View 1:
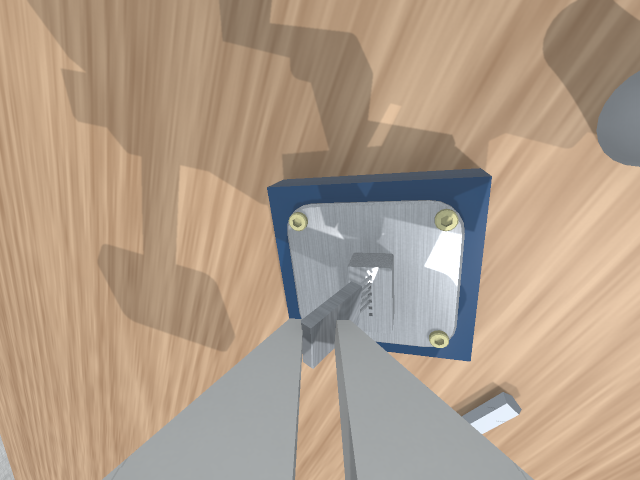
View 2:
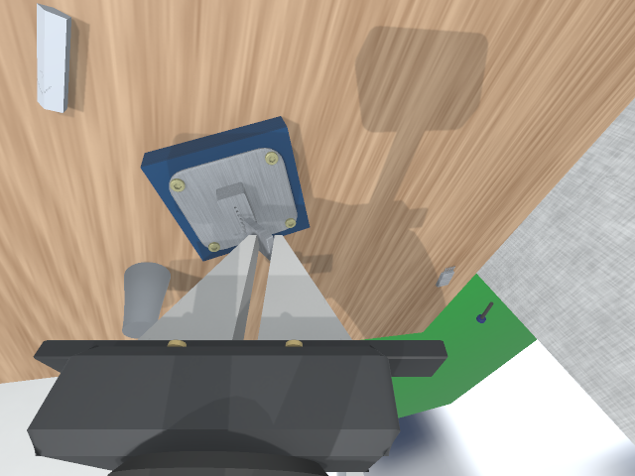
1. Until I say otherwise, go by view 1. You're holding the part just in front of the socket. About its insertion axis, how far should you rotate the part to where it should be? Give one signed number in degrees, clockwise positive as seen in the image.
-8°
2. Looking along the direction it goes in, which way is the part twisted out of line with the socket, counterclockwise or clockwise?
It's twisted 8° clockwise out of line.
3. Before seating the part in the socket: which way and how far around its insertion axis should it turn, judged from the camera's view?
counterclockwise 8°
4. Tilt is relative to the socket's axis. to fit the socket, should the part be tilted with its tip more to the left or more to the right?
left
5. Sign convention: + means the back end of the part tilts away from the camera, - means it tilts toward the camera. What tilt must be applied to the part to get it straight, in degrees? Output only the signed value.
-7
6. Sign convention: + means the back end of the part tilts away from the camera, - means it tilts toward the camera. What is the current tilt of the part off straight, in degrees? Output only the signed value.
+7
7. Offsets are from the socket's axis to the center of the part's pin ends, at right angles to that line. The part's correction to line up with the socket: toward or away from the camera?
Away
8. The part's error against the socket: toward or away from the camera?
Toward
